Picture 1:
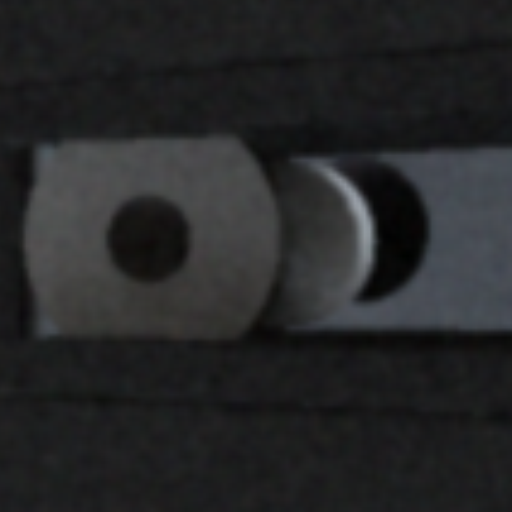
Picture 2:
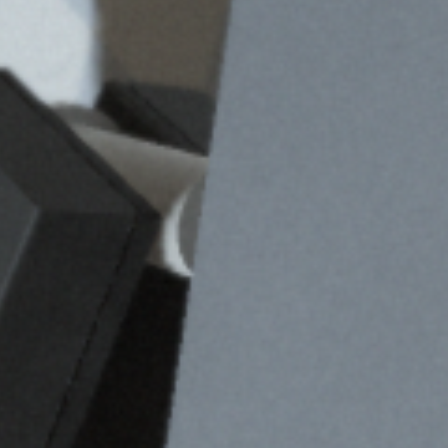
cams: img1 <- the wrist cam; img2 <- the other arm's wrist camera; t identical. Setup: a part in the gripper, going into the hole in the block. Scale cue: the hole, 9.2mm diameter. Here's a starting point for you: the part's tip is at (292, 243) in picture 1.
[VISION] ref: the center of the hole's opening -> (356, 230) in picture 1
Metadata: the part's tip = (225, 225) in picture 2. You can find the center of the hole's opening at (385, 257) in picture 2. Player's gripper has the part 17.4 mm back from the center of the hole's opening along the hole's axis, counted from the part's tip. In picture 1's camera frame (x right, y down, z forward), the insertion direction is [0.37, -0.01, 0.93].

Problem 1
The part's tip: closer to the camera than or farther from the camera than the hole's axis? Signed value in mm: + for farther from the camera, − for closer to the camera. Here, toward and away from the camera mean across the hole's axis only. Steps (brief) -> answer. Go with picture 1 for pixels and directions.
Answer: Picture 1: tip at (292, 243), hole at (356, 230)
Picture 2: tip at (225, 225), hole at (385, 257)
Let g be the gap along the axis, d the offset away from picture 1's camera, and s the offset downward in picture 1
s ≈ 0.9 mm
In picture 1 it looks 3.4 mm out along the axis: 0.27 g + 0.96 d - 0.01 s = 3.4
In picture 2 it looks 12.0 mm out along the axis: 0.73 g + 0.16 d - 0.66 s = 12.0
Solving: g = 17.6 mm, d = -1.4 mm
Answer: -1.4
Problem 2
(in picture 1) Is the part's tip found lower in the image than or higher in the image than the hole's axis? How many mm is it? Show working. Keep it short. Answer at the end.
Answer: Tip at (292, 243), hole at (356, 230)
Gap along the axis ≈ 17.4 mm
Pushed straight in, it lands at (376, 246)
Its miss has a component of 14.8 px down in the image
Scale that way ≈ 16.21 px/mm
Offset = 14.8 / 16.21 = 0.9 mm
Answer: 0.9 mm lower
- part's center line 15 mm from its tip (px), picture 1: (198, 240)
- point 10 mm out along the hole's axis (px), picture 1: (309, 227)
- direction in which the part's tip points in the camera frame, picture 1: [0.37, -0.01, 0.93]
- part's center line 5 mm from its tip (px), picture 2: (182, 212)
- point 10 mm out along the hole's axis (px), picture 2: (285, 228)
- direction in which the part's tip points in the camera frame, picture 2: [0.73, 0.22, -0.65]
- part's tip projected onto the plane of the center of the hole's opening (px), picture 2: (392, 275)
